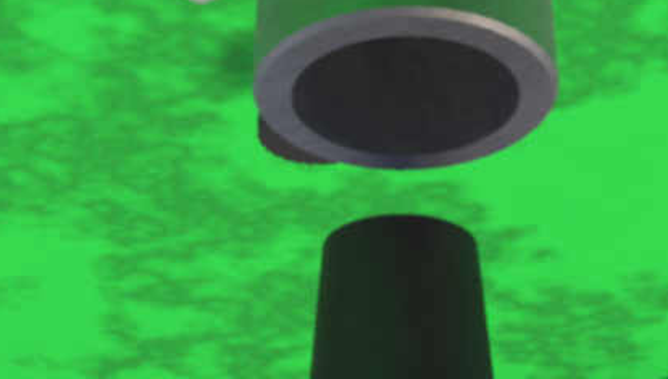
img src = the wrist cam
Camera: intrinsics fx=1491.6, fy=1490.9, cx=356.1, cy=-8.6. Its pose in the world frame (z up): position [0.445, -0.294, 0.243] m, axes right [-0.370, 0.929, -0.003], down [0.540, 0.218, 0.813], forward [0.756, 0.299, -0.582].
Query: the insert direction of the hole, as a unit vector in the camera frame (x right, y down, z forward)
[0.00, -0.81, 0.58]

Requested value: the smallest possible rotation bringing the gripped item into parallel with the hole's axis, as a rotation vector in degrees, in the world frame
[0, 0, 0]

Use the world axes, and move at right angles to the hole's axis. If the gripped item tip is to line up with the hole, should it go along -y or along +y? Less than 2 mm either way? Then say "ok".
-y

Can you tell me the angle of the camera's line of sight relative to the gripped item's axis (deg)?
64

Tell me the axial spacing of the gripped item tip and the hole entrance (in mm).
5.1

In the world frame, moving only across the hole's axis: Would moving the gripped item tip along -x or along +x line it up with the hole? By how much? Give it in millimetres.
9.6 mm -x

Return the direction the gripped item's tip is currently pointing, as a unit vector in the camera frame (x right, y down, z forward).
[0.01, -0.81, 0.58]

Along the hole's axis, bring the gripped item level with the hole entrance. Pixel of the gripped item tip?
[398, 179]

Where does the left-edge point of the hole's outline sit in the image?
[291, 101]

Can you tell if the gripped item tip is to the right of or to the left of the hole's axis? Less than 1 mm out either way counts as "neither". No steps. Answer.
neither

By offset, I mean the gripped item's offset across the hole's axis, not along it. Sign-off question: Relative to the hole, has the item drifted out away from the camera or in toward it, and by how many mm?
Out away from the camera, 10.2 mm

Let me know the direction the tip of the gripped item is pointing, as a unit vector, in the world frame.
[0.00, 0.00, -1.00]

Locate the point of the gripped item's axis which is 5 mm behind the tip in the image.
[400, 322]

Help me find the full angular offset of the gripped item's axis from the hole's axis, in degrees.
0
